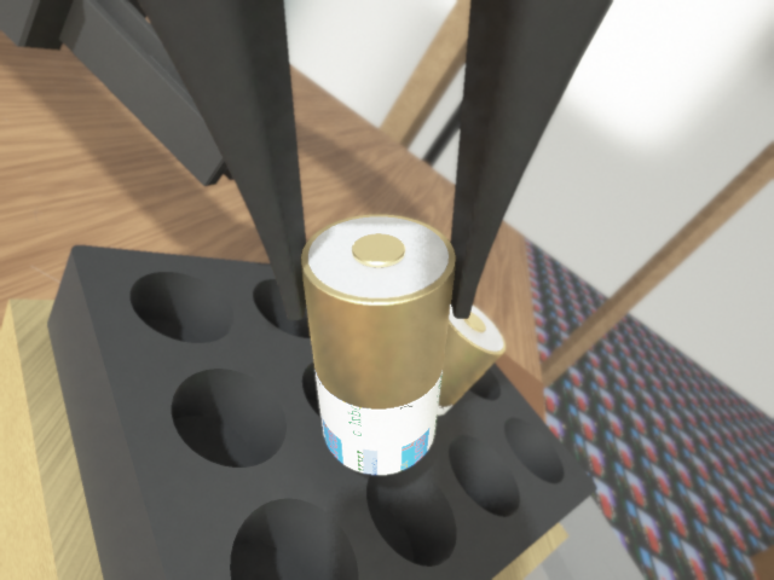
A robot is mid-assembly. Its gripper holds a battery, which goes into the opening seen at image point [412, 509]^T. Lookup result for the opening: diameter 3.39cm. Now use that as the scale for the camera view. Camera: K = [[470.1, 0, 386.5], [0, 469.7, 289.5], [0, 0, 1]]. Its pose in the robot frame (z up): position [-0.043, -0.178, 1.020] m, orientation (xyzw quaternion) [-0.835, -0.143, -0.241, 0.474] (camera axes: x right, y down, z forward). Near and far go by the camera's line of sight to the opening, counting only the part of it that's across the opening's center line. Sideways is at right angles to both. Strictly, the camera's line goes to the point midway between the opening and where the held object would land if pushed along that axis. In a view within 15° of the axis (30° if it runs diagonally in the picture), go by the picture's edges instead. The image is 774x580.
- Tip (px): (379, 422)
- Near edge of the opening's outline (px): (386, 542)
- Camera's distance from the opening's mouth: 16.2 cm
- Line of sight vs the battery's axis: 35°
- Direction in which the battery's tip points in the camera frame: [-0.01, 0.77, 0.63]
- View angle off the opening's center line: 48°
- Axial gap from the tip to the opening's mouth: 18.9 mm
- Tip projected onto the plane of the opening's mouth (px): (347, 459)
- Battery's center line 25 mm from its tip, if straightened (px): (428, 367)
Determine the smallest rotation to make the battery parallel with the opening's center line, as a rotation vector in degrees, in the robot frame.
[-9, 32, 0]
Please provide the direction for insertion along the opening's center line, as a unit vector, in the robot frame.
[0.00, 0.00, -1.00]
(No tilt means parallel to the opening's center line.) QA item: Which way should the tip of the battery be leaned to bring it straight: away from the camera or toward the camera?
The tip should be leaned 27° toward the camera.
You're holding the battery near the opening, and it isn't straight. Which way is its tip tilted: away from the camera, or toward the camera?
away
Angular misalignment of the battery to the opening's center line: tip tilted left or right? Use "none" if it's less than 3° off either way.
Right
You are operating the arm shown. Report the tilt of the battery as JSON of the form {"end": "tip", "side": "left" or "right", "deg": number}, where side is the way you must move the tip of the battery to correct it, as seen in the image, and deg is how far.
{"end": "tip", "side": "left", "deg": 20}
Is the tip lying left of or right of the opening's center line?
Left
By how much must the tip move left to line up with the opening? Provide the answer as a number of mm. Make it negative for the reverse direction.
-24.6
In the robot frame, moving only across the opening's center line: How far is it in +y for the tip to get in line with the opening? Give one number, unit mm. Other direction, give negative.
-7.9
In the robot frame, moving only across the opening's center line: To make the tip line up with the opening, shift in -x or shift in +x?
+x
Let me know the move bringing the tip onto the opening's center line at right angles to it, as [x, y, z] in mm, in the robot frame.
[24.4, -7.9, 0.0]
